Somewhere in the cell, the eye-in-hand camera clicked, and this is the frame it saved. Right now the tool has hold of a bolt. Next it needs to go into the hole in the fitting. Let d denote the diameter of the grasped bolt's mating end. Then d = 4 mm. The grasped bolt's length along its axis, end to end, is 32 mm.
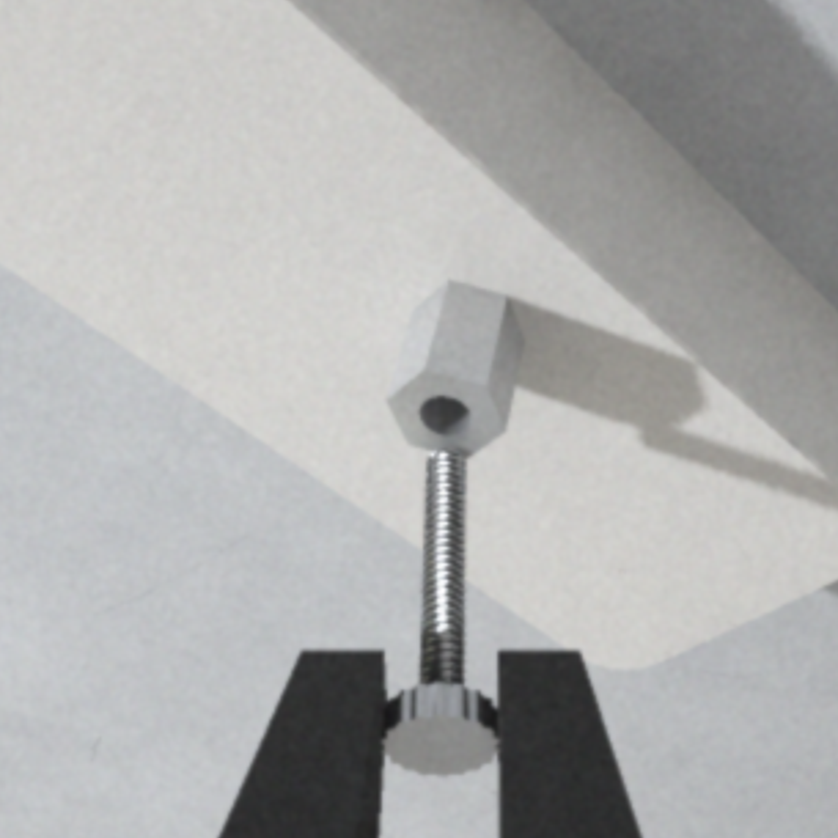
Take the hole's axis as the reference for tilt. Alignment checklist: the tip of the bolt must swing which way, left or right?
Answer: right
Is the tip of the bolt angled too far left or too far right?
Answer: Too far left
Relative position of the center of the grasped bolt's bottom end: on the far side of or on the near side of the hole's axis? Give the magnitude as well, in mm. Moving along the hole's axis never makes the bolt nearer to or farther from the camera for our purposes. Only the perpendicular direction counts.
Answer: far side, 5.4 mm
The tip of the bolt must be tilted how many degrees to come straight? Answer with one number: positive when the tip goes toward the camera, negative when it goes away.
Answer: +2°
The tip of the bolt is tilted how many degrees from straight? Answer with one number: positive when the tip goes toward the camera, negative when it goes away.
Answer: -2°
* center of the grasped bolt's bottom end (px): (446, 461)
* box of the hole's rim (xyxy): [419, 396, 472, 436]
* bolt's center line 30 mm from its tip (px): (441, 725)
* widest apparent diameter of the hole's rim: 54 px
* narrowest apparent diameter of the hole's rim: 38 px
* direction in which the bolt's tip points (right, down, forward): [0.00, -0.81, 0.59]
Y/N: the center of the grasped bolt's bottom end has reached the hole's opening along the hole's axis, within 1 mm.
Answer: yes
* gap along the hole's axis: 0.4 mm
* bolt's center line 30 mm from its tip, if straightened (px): (381, 722)
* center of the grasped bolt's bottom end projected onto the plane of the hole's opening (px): (446, 458)
